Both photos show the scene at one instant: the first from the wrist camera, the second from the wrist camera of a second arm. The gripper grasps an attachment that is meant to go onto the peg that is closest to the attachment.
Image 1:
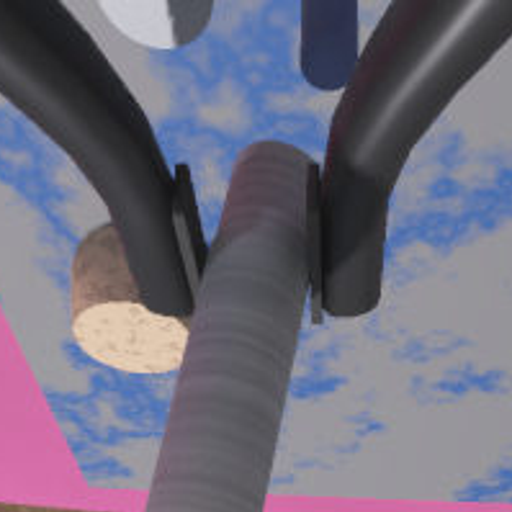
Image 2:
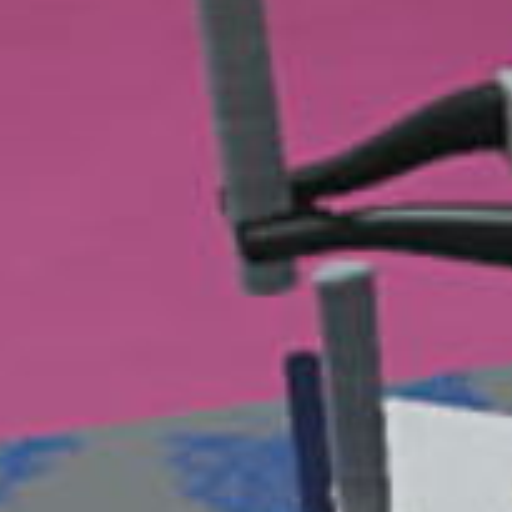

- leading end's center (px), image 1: [279, 178]
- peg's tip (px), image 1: [329, 64]
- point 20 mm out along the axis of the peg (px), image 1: [329, 195]
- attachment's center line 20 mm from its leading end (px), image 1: [249, 314]
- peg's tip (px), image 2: [301, 359]
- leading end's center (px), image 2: [270, 286]
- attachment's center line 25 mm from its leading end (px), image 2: [252, 161]
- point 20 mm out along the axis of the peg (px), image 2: [292, 269]
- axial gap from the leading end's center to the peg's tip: 13.9 mm
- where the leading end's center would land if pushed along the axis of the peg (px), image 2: [277, 347]
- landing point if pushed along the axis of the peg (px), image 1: [281, 90]
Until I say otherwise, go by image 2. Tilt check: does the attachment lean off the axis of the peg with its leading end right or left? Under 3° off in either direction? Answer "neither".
neither
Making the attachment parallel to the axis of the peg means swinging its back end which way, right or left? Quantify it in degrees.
1° right
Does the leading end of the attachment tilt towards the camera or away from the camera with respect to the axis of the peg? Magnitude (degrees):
9° towards
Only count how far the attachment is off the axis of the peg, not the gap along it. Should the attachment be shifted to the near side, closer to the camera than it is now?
Yes
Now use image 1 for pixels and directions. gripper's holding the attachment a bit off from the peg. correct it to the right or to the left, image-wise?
to the right
